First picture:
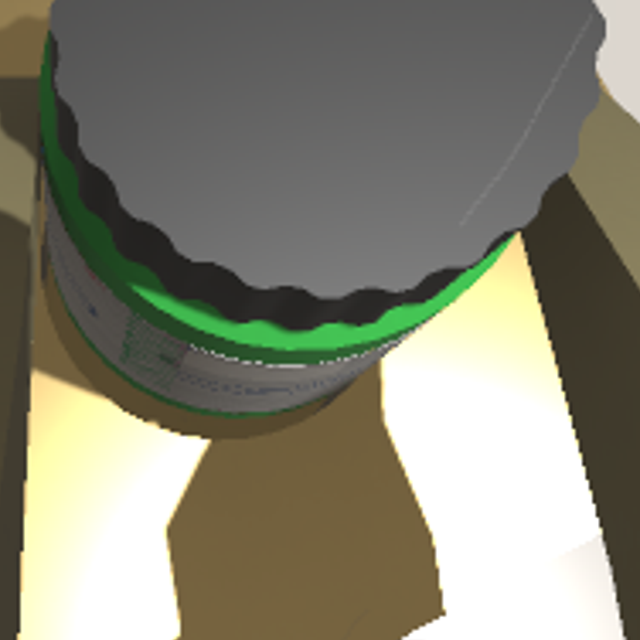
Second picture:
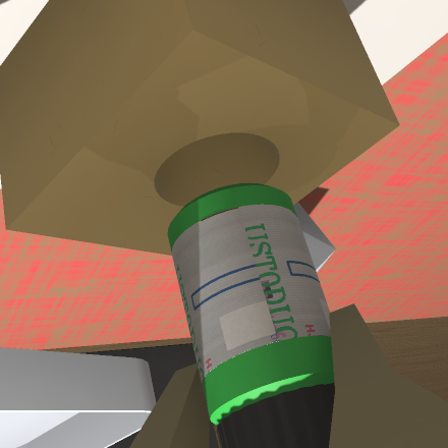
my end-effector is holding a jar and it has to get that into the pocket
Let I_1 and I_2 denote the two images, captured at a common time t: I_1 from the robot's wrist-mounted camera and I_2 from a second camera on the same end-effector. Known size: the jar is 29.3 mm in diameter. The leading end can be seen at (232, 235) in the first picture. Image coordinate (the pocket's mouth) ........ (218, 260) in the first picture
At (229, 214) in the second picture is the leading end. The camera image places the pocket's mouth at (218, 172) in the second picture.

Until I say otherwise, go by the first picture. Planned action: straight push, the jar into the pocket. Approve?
Yes. It's lined up and straight, so push it straight in.
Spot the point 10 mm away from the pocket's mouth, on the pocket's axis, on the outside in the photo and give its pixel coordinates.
(227, 239)
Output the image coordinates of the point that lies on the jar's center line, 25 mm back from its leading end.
(262, 166)
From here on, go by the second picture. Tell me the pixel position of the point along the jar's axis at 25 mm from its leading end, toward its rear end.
(257, 314)
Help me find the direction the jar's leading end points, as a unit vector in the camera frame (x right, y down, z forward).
[-0.27, -0.84, 0.48]
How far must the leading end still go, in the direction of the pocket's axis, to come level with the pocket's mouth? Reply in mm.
12 mm
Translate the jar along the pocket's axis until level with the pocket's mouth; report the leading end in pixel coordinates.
(217, 173)
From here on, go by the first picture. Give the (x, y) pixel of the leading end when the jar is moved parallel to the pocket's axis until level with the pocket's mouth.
(221, 260)
